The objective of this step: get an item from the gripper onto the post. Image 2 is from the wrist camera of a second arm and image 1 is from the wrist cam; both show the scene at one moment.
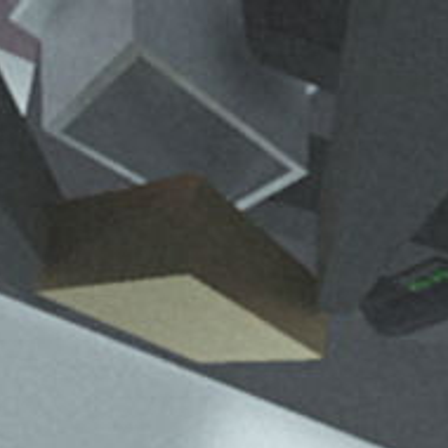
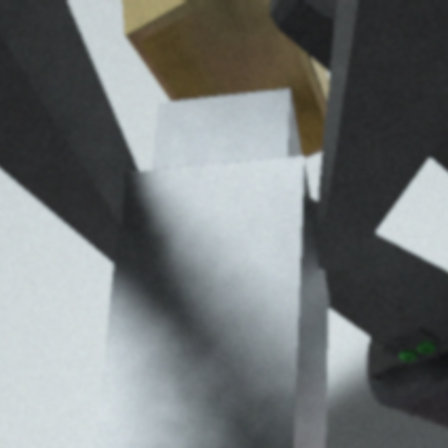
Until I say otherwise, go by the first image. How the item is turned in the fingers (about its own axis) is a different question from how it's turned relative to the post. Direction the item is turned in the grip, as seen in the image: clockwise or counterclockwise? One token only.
counterclockwise
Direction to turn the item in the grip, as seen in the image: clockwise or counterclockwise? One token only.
clockwise
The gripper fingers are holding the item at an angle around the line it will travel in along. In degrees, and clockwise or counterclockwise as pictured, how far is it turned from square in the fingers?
31 degrees, counterclockwise
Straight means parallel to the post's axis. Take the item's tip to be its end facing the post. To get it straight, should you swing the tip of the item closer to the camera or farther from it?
farther
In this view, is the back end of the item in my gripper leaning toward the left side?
Yes
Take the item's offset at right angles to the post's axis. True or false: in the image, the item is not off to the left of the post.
True
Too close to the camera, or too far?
Too far.
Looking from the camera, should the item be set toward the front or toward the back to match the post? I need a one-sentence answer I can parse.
It should be set toward the front.
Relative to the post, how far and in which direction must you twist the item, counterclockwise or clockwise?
Twist it 13° counterclockwise.
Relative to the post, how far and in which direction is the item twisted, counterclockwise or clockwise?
It's twisted 13° clockwise.
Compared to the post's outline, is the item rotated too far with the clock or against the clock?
with
